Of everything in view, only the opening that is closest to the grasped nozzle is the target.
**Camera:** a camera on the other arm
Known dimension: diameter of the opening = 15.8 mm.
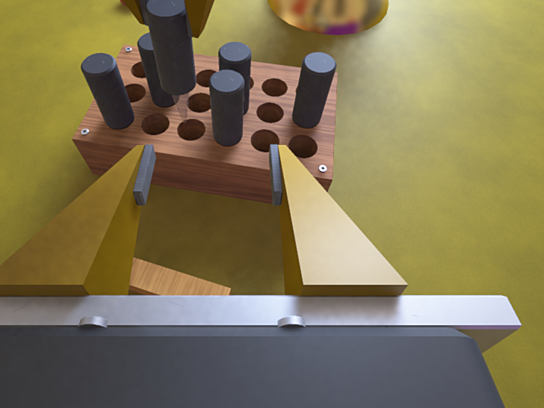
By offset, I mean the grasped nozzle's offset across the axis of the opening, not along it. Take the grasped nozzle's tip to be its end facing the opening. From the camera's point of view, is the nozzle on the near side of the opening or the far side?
The near side.
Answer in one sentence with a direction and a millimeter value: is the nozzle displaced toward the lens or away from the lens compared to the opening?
It is displaced 2.6 mm toward the lens.
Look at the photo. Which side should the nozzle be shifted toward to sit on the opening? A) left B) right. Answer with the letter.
B
